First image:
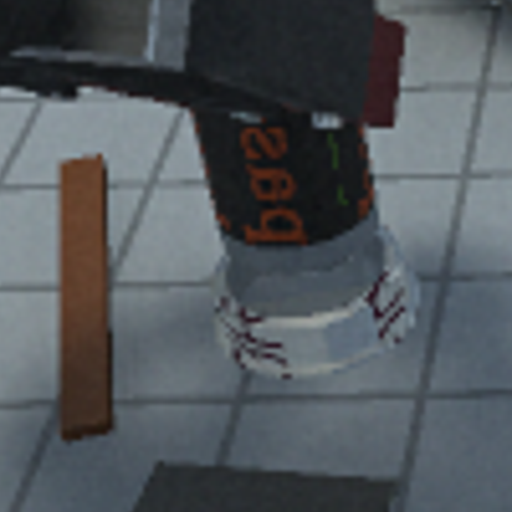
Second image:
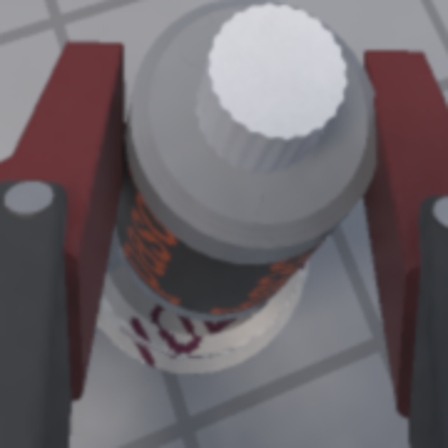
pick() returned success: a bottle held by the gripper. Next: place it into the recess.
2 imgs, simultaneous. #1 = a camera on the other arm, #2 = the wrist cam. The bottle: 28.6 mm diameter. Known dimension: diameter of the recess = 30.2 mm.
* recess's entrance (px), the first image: (306, 265)
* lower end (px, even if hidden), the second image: (206, 217)
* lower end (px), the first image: (302, 236)
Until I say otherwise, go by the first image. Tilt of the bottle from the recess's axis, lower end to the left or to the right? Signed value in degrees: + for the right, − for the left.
-3
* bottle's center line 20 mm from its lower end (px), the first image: (283, 143)
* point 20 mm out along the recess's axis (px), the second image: (211, 202)
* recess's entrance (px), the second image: (196, 226)
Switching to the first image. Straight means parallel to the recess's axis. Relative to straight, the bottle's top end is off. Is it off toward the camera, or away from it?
away
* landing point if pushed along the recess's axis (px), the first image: (310, 266)
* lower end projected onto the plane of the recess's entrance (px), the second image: (201, 225)
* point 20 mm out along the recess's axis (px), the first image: (283, 178)
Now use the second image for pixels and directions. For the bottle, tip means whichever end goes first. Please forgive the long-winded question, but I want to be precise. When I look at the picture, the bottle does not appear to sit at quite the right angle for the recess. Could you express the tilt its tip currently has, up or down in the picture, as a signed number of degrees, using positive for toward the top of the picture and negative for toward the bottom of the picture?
-4°
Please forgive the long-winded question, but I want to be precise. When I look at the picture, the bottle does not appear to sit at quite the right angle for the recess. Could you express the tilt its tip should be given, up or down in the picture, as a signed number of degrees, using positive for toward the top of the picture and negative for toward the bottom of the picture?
+4°
